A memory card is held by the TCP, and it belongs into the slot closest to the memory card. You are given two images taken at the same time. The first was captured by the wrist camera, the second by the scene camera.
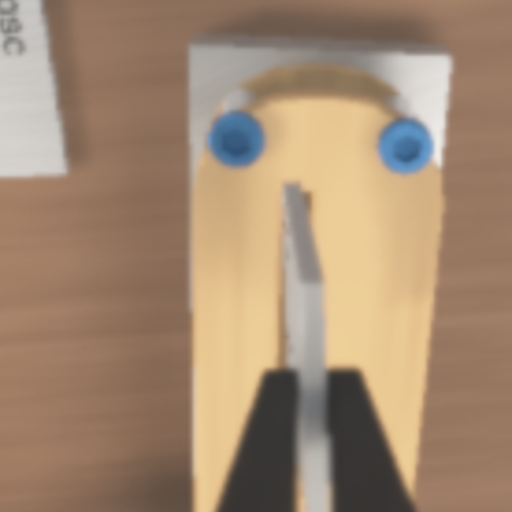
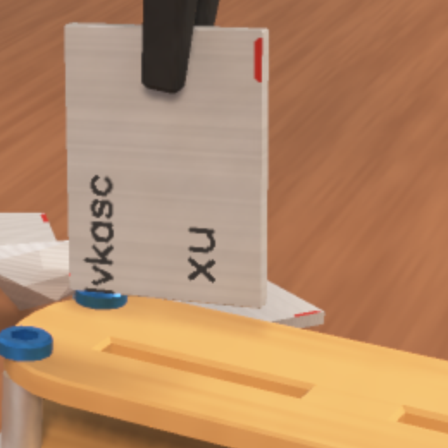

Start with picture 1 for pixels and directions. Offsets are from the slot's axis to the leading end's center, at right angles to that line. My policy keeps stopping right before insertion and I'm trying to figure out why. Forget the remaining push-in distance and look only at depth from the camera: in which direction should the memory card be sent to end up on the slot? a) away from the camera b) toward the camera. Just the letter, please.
a

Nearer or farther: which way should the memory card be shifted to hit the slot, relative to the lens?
Farther

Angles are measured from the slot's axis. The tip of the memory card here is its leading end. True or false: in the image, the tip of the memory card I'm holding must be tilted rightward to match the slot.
True

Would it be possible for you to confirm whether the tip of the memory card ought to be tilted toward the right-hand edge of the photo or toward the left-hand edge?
It ought to be tilted toward the right-hand edge.

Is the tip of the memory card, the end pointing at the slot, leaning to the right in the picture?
No

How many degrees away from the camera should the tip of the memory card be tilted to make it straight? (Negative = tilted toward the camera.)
-5°

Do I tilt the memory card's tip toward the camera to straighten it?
Yes.

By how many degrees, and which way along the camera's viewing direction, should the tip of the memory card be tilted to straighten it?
5° toward the camera

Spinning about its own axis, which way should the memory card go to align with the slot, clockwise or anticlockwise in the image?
It should go clockwise.
